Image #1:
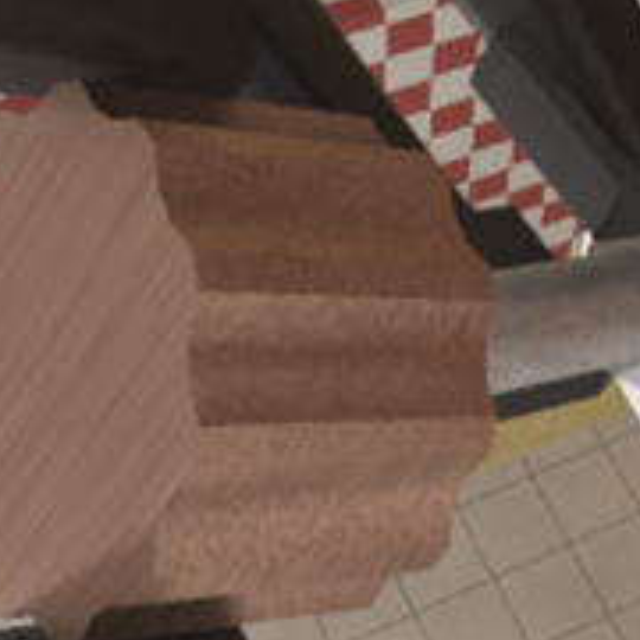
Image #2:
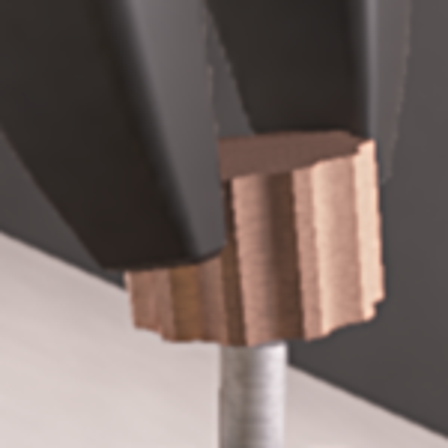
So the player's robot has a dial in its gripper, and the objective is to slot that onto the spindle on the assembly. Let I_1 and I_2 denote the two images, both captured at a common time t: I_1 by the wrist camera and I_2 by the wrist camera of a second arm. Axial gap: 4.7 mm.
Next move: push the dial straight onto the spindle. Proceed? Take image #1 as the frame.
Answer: Not yet. Swing the dial's tail end 9° down in the image, pivoting on its leading end. Then push it straight on.
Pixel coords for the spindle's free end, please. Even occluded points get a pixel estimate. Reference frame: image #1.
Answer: (397, 351)
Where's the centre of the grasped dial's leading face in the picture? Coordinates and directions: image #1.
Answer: (337, 362)
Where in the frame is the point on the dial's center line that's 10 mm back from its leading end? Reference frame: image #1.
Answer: (198, 362)
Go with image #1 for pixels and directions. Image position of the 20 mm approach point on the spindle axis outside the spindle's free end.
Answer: (117, 407)
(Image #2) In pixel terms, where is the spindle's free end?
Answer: (252, 342)
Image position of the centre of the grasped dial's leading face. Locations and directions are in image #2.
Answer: (253, 306)
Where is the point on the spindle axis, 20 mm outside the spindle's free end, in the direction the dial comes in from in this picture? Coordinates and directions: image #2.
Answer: (254, 184)
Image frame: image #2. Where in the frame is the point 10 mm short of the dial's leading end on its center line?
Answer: (246, 229)
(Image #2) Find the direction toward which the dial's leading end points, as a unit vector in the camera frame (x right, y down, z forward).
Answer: [0.13, 0.95, 0.27]
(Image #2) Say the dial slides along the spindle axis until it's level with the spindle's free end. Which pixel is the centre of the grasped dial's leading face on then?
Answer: (252, 342)
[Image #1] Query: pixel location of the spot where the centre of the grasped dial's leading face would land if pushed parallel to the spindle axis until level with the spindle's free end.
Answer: (396, 350)
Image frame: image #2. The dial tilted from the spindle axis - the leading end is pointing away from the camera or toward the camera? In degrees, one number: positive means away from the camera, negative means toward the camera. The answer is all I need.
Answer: 8
